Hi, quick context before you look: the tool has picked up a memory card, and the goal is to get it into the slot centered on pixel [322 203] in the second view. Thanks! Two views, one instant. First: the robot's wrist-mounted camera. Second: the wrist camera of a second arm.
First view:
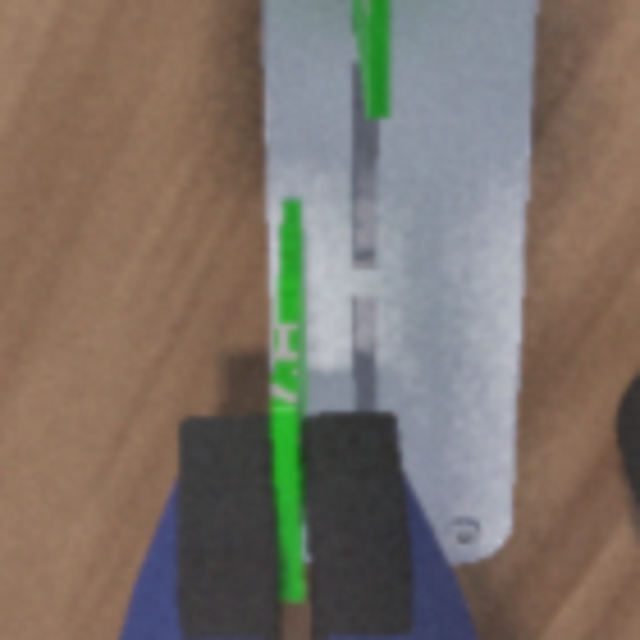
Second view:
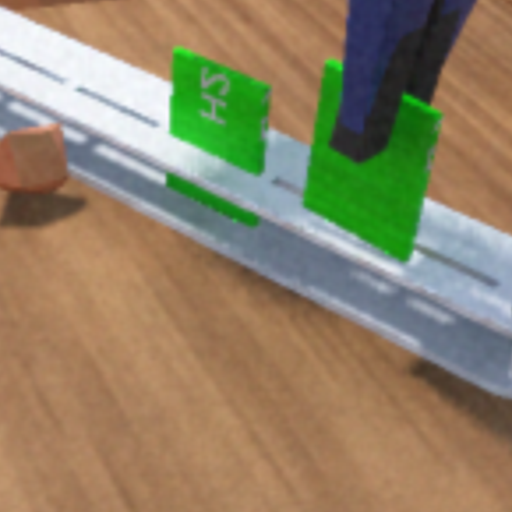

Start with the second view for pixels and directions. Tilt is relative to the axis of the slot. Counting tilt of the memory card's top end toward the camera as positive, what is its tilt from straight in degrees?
5°

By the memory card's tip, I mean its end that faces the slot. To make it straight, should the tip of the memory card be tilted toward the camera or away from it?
The tip should be tilted 5° toward the camera.

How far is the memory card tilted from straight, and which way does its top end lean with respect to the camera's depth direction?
5 degrees, top end toward the camera

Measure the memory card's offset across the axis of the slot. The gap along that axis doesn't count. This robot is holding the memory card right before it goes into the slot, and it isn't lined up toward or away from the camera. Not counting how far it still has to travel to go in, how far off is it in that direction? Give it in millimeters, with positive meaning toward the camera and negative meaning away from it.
+14 mm

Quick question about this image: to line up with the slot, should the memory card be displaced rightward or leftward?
It should be displaced leftward.

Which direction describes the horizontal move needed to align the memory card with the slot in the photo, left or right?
Left
